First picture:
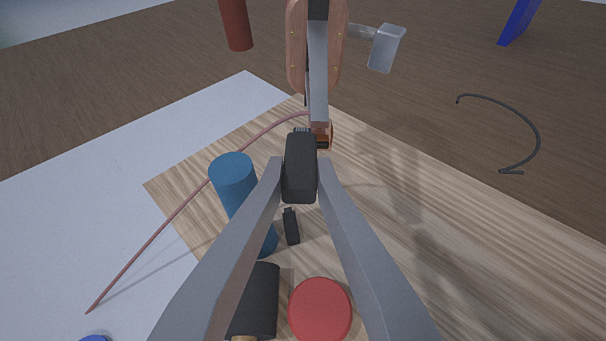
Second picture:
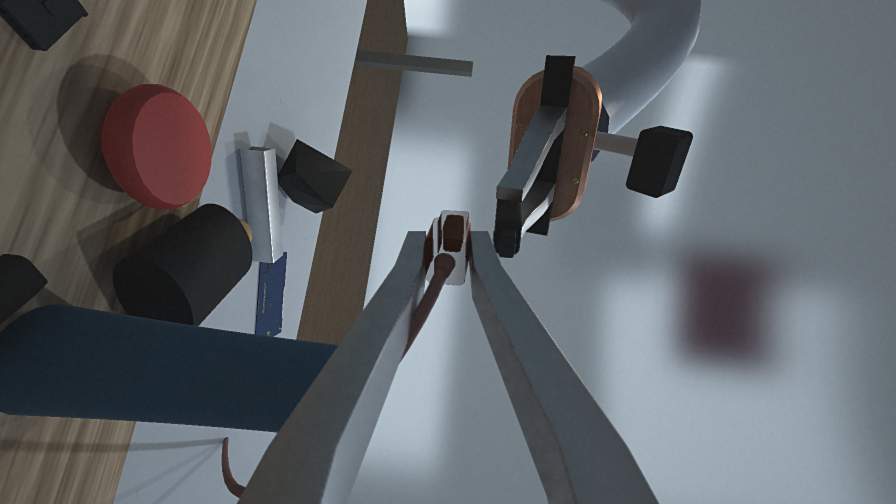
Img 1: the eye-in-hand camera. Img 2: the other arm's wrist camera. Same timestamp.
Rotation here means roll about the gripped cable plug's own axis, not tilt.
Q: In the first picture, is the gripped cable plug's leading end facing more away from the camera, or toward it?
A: away
